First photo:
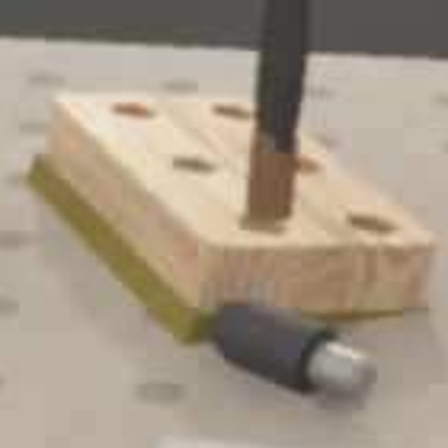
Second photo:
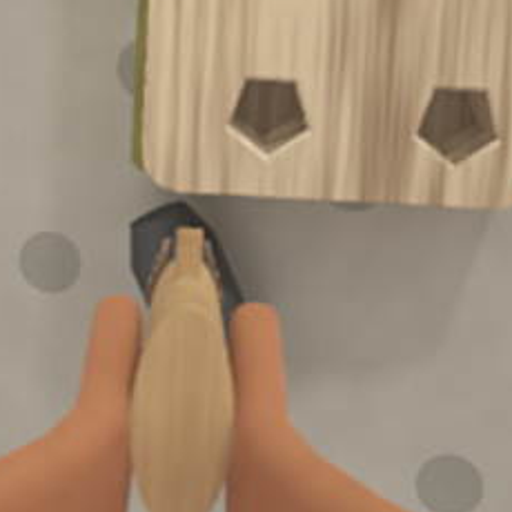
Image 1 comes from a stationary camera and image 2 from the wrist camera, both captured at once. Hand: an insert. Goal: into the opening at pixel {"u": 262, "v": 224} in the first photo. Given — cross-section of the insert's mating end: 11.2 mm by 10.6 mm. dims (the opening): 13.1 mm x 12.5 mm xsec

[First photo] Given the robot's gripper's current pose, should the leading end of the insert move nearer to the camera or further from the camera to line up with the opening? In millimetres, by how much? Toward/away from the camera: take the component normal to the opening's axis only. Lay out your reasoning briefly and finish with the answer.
Tip at (266, 218), opening at (262, 224)
Gap along the axis ≈ 10.7 mm
Pushed straight in, it lands at (257, 262)
Its miss has a component of 38.2 px nearer to the camera
Scale that way ≈ 1.45 px/mm
Offset = 38.2 / 1.45 = 26.3 mm
Final answer: 26.3 mm further
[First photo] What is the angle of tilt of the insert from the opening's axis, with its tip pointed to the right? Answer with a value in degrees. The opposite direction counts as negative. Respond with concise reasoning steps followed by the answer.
Tip at (266, 218)
30 mm back along its center line: (280, 82)
If it were straight, that would be at (290, 88)
The difference has a component of 11.4 px to the left
At about 4.49 px/mm, that's 11.4 / 4.49 = 2.5 mm
Its rear end leans asin(2.5 / 30) = 5° that way, so its tip points to the right
Final answer: +5
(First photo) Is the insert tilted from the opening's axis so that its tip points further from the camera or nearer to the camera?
Nearer
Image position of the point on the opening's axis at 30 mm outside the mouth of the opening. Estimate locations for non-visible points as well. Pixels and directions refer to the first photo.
(285, 101)
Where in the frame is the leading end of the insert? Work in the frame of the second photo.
(185, 271)
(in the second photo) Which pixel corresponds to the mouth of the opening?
(269, 115)
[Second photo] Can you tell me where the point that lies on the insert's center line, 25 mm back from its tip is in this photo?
(184, 296)
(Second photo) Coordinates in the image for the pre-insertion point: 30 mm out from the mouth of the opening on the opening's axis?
(282, 154)
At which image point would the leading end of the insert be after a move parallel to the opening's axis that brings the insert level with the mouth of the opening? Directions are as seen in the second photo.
(186, 251)
